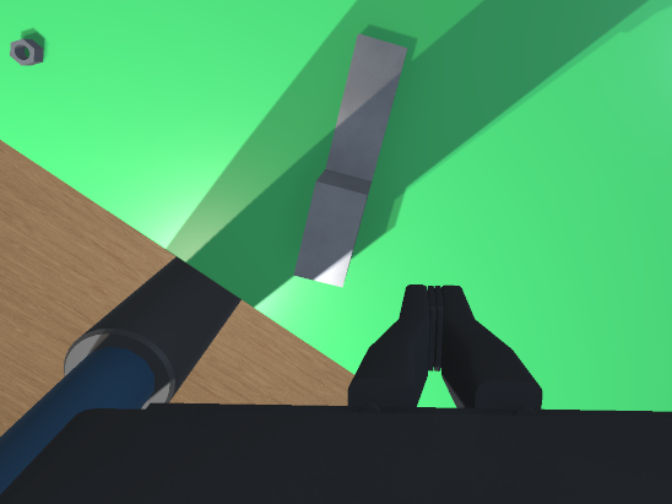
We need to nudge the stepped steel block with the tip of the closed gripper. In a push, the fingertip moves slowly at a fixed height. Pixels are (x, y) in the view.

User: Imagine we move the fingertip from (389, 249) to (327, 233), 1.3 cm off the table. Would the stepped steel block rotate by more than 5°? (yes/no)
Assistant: yes
